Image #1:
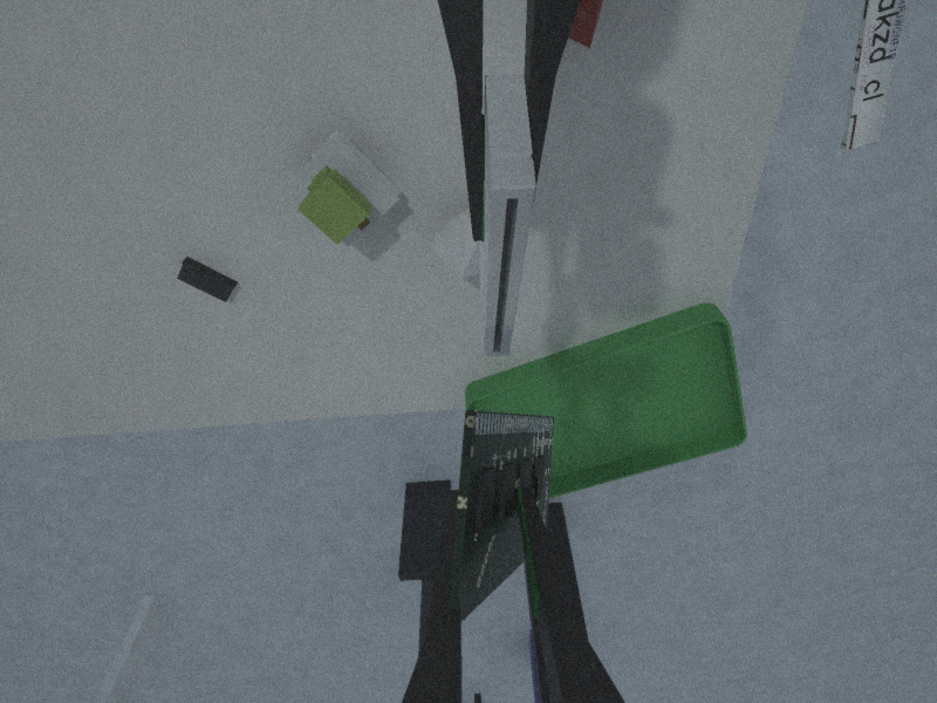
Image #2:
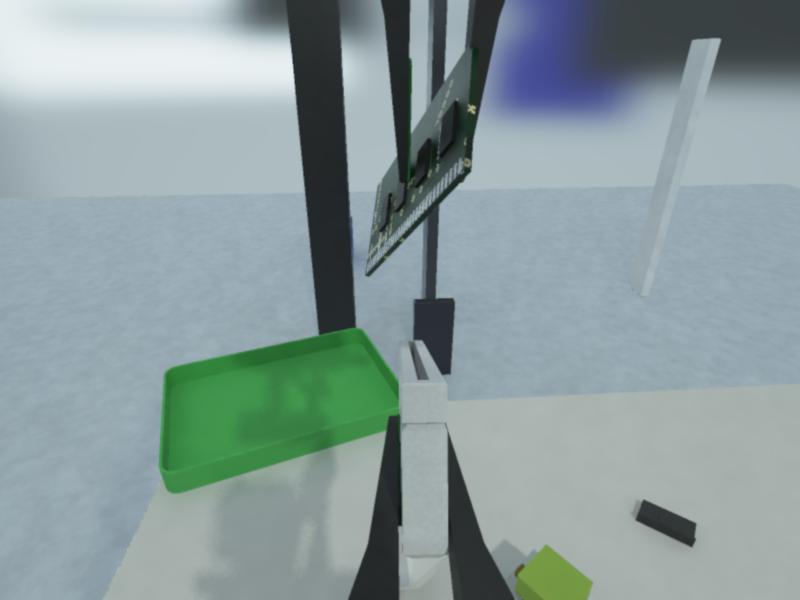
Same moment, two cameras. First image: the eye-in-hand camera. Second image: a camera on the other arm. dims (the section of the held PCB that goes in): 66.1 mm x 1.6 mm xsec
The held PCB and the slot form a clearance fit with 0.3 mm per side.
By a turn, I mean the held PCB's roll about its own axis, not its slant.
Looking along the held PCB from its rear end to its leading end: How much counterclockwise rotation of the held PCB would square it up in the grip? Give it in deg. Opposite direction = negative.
-21
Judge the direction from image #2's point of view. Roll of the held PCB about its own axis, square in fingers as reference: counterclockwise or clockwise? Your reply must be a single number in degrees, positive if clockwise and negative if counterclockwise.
21
